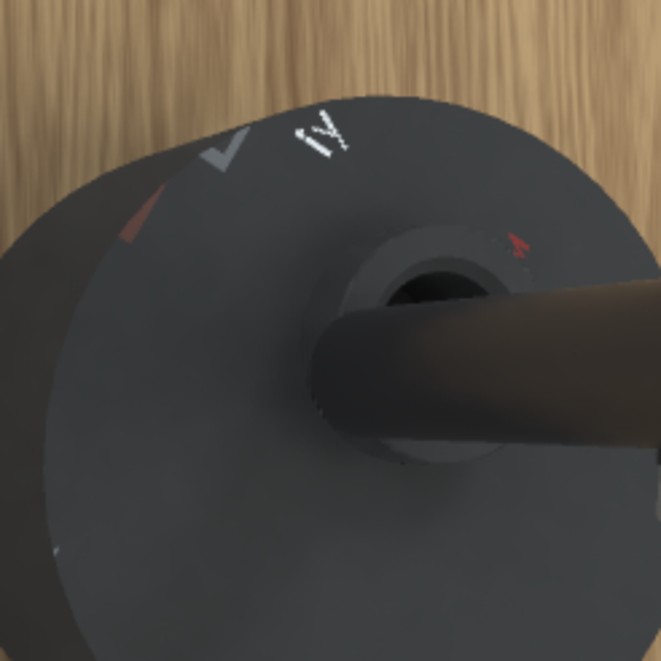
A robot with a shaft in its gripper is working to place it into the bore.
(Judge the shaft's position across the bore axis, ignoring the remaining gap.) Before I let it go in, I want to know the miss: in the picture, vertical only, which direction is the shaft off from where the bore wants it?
Down

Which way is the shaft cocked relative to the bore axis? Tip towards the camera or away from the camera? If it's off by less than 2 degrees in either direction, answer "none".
none

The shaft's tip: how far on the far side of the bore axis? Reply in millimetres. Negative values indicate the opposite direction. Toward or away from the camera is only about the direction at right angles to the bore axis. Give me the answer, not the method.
-12

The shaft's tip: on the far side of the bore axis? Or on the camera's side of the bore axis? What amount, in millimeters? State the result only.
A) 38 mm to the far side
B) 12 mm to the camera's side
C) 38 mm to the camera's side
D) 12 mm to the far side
B
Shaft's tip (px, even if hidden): (364, 373)
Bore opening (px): (450, 344)
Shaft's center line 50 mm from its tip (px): (577, 366)
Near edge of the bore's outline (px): (382, 346)
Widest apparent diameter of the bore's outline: 148 px
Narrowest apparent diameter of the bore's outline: 132 px
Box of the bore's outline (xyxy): [382, 270, 514, 418]
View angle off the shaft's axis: 25 degrees
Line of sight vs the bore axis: 29 degrees

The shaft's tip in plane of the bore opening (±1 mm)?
Yes
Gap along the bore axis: 0 mm
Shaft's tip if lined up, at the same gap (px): (451, 344)
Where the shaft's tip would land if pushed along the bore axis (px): (364, 373)
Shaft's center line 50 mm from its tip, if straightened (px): (580, 368)
